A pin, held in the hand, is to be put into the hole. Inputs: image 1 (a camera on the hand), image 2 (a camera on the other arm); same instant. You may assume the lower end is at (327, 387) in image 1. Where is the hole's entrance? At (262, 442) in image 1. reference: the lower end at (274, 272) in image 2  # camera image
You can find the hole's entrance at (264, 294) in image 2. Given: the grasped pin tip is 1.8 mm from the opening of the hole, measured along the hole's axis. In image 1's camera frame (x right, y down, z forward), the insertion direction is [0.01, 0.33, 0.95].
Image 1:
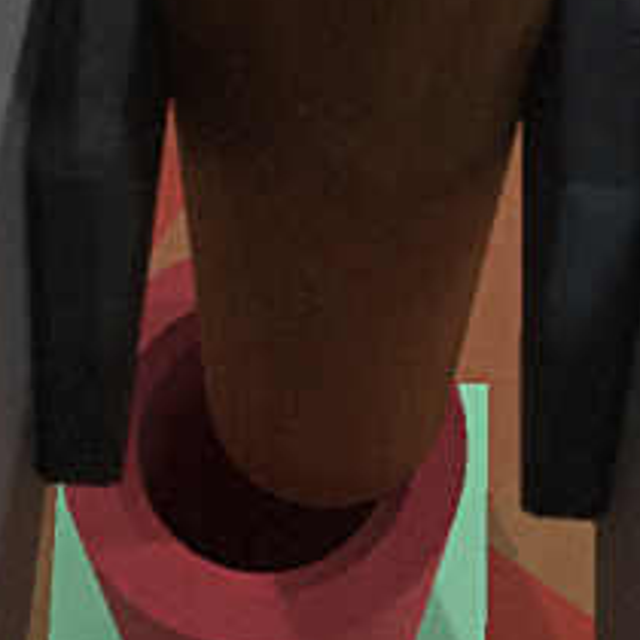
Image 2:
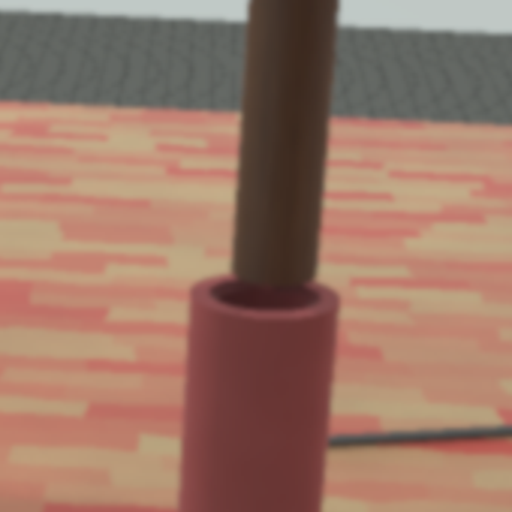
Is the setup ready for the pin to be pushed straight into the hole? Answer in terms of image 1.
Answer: Not yet. Shift the pin 2.9 mm left and 2.1 mm toward the bottom of the picture. Then push it straight in.
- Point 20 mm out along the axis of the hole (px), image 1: (259, 344)
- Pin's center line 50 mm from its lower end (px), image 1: (350, 29)
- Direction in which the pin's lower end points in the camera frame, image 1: [0.01, 0.33, 0.95]
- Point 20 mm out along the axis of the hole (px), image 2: (276, 133)
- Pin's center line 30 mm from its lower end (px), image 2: (291, 28)
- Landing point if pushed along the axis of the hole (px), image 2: (273, 286)
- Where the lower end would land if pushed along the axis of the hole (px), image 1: (327, 395)
